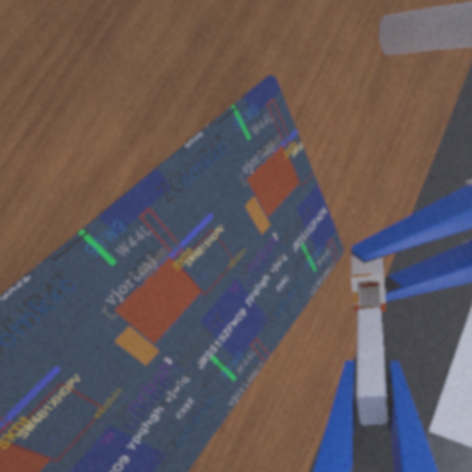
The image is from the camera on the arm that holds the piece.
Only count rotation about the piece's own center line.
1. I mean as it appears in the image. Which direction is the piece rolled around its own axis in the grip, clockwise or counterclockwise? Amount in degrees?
Counterclockwise, 6 degrees
